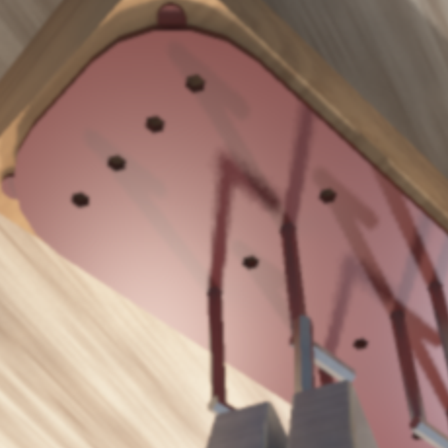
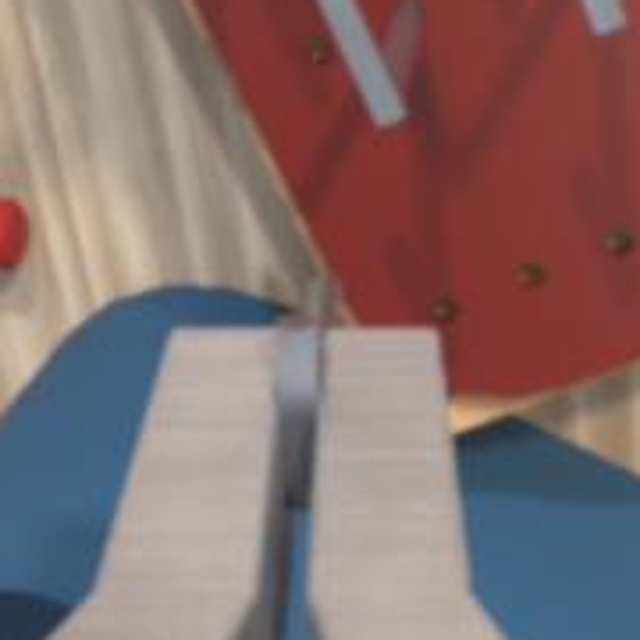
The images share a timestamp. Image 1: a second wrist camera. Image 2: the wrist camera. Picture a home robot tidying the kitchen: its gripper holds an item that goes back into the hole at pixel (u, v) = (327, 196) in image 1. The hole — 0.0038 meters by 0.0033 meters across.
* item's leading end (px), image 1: (303, 321)
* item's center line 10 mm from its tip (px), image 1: (304, 366)
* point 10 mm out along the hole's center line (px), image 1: (332, 227)
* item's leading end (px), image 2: (325, 288)
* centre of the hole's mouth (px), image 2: (320, 50)
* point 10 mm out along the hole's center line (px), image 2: (309, 76)
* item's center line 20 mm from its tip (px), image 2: (314, 384)
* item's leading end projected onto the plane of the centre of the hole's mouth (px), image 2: (369, 135)
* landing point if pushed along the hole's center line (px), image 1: (284, 165)
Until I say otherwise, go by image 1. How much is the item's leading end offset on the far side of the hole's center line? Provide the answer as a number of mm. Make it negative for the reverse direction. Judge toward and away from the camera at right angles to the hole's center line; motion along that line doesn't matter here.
-8.1
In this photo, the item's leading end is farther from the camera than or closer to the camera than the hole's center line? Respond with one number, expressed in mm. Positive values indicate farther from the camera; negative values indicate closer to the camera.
-8.1
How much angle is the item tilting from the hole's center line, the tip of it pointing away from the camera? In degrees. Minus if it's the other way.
-1
